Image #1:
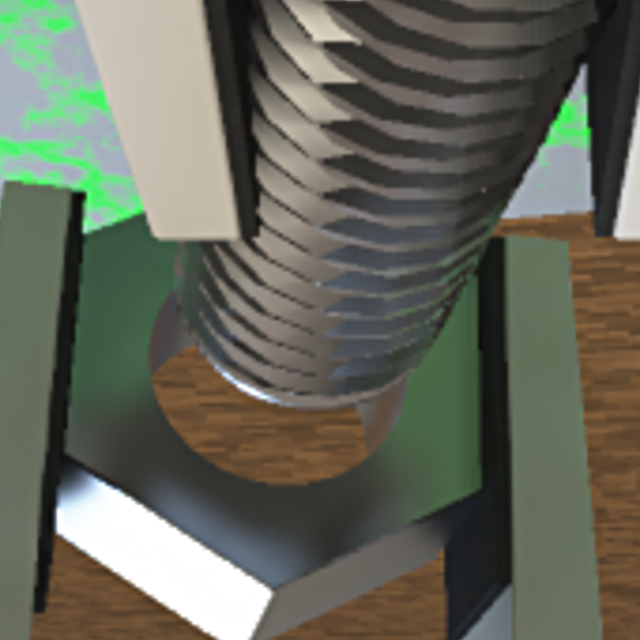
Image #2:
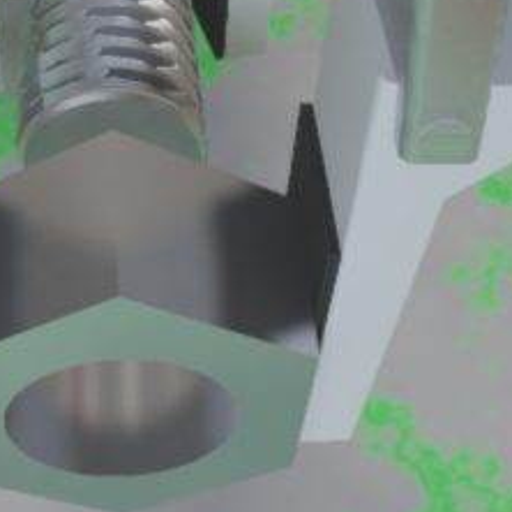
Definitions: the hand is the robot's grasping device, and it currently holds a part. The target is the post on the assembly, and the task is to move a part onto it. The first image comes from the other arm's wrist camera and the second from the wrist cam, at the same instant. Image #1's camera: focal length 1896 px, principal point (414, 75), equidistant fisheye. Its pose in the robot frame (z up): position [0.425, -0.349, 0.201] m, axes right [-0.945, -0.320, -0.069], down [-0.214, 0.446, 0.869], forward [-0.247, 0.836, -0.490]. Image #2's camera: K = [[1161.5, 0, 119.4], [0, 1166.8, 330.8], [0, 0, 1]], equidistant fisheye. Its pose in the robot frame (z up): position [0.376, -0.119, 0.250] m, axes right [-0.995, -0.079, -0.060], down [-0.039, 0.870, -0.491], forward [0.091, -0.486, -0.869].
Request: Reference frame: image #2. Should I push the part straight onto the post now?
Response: Yes. It's lined up and straight, so push it straight on.
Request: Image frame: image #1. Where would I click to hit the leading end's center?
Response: (279, 361)
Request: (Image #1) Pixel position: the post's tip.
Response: (308, 287)
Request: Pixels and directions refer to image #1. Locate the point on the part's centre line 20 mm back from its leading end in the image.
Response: (249, 441)
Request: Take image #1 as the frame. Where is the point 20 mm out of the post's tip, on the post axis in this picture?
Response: (273, 381)
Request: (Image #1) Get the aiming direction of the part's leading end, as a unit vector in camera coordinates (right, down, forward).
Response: [0.21, -0.54, -0.82]
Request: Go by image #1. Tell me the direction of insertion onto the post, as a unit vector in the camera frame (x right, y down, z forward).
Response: [0.21, -0.54, -0.82]
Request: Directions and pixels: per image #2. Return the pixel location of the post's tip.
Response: (112, 163)
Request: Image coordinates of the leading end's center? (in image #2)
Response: (115, 265)
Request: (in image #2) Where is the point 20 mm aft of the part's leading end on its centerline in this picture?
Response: (120, 419)
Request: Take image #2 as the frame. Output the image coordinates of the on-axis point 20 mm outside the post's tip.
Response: (117, 297)
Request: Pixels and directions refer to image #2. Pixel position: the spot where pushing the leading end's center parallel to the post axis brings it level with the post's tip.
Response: (111, 163)
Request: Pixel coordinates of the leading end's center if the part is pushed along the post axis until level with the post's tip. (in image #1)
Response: (307, 287)
